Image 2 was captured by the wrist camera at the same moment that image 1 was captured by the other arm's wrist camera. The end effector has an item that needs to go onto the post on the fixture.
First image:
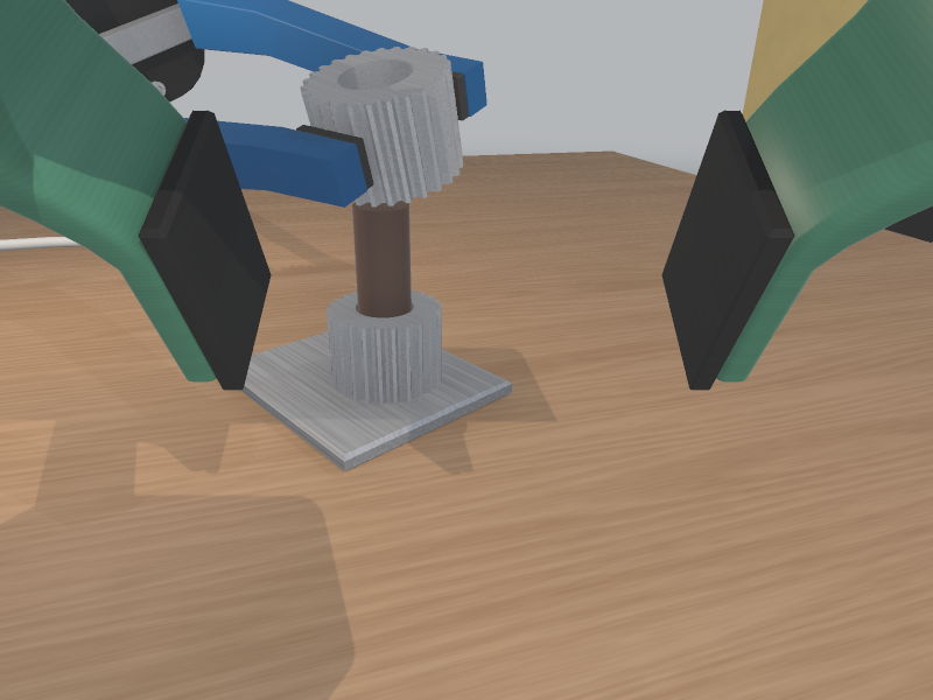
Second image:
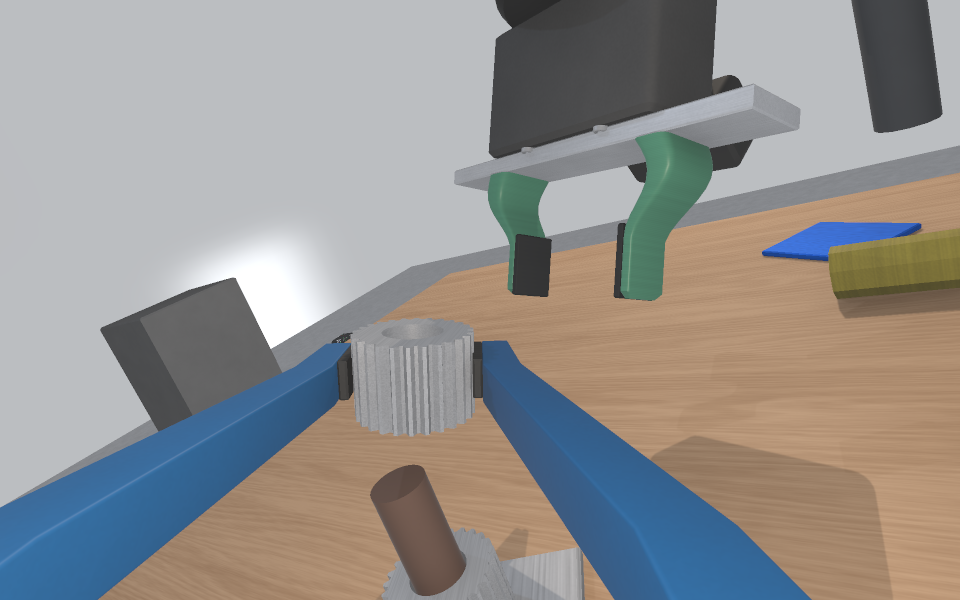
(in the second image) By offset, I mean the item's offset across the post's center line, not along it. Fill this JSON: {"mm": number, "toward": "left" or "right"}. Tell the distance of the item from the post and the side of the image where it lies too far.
{"mm": 10.7, "toward": "right"}
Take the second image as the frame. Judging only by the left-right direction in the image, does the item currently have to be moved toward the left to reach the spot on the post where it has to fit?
Yes
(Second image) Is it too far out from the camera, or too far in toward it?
Too far out from the camera, 9.1 mm.
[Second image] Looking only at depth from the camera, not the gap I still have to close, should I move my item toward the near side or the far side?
Toward the near side.
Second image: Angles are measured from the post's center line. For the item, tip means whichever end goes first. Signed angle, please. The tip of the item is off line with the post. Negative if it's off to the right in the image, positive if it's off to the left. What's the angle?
20°
